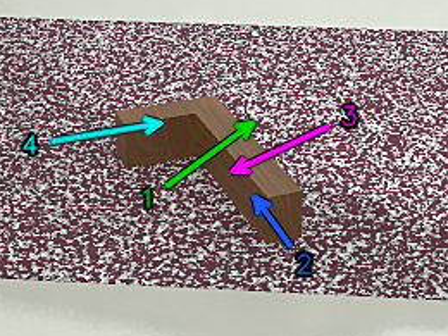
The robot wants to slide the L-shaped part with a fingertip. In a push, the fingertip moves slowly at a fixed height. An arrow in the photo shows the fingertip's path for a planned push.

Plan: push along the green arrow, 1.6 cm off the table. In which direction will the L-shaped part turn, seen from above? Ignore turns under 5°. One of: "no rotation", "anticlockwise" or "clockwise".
anticlockwise
